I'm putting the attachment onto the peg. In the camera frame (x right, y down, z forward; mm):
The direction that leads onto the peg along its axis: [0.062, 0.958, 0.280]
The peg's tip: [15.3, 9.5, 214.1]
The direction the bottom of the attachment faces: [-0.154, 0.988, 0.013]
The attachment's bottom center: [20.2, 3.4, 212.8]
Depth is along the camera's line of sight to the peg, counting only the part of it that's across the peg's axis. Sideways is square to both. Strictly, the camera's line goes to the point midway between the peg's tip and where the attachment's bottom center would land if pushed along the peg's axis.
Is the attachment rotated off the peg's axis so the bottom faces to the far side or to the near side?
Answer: Near side
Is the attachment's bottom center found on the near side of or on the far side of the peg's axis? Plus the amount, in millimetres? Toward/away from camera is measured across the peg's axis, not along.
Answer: 0.8 mm to the far side
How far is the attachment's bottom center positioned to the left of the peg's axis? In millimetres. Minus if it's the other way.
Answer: -5.2
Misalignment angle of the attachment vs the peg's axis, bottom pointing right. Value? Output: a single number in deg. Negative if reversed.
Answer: -11
